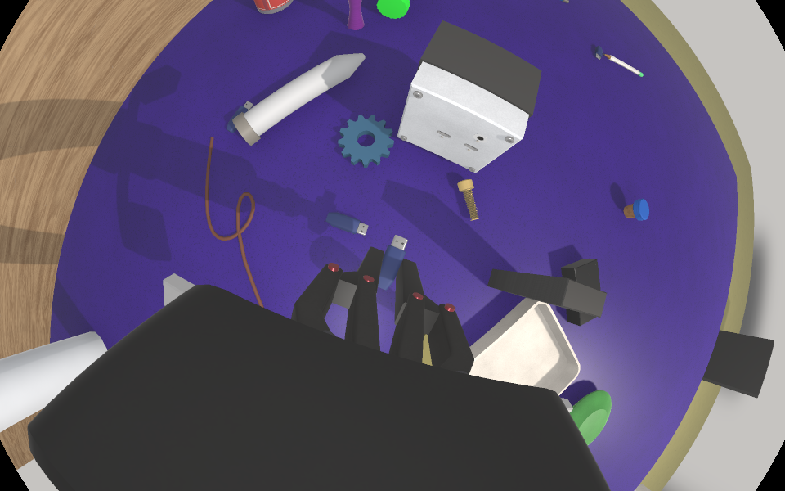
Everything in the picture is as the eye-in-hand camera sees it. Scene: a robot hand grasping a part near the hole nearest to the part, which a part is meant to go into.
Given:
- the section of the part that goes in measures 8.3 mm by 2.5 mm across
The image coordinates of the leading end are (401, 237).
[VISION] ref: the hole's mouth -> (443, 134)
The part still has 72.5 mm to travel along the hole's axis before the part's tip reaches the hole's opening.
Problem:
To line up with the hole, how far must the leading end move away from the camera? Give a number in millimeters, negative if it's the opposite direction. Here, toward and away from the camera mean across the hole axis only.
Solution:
0.1
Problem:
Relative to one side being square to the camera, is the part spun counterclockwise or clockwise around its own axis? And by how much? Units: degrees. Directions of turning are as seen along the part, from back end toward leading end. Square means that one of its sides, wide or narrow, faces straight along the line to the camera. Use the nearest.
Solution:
Unclear from this view: probably between 16 degrees clockwise and 17 degrees counterclockwise. I'd look again from closer, or from another side.
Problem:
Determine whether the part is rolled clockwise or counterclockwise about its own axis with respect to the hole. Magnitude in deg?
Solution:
Hard to tell from this view: probably between 10 degrees clockwise and 23 degrees counterclockwise. I'd look again from closer, or from another side.
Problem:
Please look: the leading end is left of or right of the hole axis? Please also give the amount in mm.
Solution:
right, 0.2 mm
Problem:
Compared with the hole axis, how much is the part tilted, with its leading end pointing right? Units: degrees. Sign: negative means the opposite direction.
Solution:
0
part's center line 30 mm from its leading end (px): (381, 284)
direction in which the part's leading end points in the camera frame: [0.38, -0.92, 0.06]
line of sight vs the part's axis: 84 degrees
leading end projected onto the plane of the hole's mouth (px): (444, 134)
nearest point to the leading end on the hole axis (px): (401, 237)
